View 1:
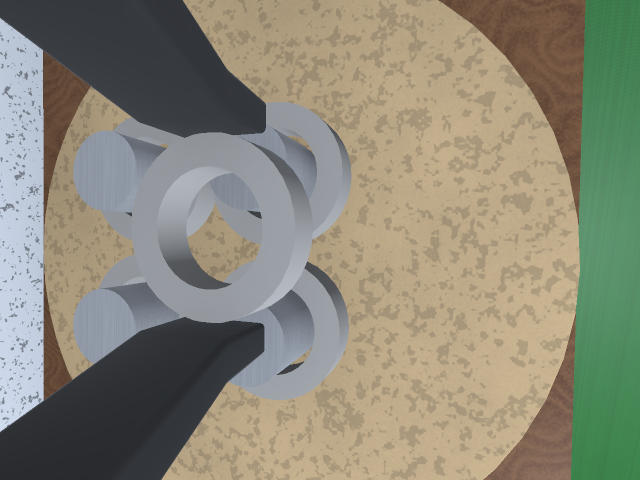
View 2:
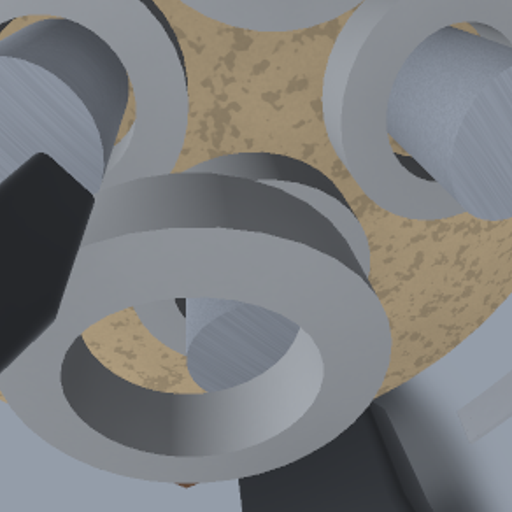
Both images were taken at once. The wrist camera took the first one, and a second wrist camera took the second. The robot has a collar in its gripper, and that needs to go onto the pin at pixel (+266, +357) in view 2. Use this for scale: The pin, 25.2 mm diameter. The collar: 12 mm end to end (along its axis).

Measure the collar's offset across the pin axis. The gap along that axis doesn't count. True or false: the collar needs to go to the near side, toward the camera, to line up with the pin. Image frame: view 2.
False
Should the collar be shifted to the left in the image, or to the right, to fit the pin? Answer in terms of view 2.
It should be shifted to the right.
